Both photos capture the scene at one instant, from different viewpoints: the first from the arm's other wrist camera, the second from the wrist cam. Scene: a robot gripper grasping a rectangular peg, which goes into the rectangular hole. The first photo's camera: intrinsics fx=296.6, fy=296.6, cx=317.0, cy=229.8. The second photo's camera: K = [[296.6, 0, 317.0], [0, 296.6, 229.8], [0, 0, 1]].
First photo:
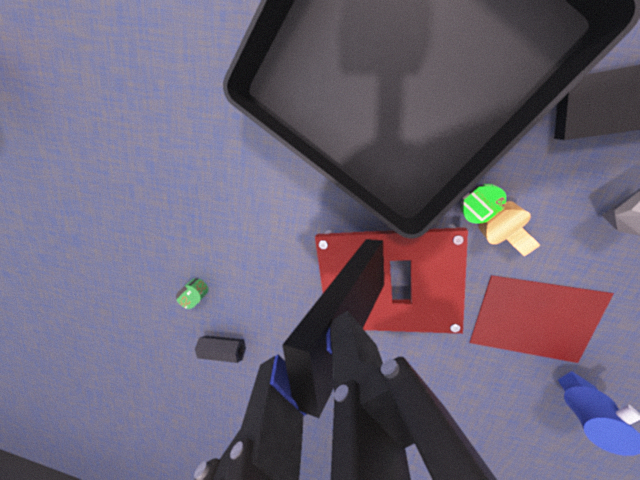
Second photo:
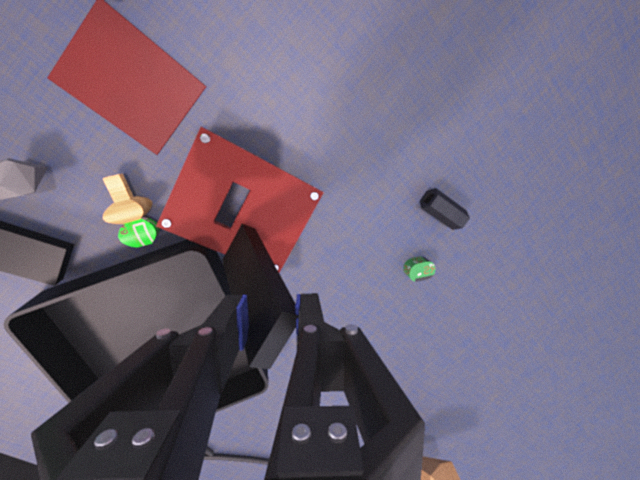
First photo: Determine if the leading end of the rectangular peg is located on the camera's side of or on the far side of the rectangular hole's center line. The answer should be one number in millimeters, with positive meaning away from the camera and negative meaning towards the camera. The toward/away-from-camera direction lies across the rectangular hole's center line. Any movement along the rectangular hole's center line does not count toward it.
-20.4
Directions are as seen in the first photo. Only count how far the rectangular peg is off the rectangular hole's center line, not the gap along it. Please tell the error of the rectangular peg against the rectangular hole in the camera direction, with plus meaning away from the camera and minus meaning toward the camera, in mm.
-20.4 mm
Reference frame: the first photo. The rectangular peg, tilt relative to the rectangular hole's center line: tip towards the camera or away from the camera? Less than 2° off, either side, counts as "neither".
neither
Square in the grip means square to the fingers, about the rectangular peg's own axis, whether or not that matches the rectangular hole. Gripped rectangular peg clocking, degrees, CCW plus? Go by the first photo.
-34°
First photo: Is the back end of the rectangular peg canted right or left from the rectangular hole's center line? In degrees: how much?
Left, 14°
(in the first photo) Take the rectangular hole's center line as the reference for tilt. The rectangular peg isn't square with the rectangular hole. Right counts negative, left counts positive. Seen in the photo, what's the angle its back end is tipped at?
14°
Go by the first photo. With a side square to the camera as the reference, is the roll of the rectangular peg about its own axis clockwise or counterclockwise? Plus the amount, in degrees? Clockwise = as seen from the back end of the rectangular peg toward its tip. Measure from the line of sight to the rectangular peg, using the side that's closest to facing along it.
Counterclockwise, 29°
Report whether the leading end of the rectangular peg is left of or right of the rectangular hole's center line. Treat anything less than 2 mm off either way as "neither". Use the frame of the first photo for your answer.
Left
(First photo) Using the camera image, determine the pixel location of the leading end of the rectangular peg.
[375, 262]
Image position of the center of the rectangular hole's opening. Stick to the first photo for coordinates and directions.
[401, 283]
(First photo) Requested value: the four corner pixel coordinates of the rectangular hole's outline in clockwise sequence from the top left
[390, 261], [410, 260], [411, 304], [392, 304]
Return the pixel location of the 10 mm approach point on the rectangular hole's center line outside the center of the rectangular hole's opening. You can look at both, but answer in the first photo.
[401, 291]
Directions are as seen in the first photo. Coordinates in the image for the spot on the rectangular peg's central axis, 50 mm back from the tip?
[348, 306]
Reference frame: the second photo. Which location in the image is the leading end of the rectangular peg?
[238, 244]
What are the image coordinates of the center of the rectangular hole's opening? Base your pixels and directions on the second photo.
[231, 206]
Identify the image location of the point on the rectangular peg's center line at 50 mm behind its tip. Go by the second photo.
[253, 282]
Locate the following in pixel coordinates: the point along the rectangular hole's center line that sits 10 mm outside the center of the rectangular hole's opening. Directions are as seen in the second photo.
[230, 209]
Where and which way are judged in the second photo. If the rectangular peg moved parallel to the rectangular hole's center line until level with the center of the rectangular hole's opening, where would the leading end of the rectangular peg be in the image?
[239, 239]
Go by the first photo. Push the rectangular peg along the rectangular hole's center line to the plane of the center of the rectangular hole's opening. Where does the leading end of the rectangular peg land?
[375, 255]
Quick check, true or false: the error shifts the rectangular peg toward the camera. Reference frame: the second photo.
False
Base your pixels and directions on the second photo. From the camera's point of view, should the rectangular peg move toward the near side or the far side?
Toward the near side.
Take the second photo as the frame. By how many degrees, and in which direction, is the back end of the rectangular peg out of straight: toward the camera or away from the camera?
4°, away from the camera
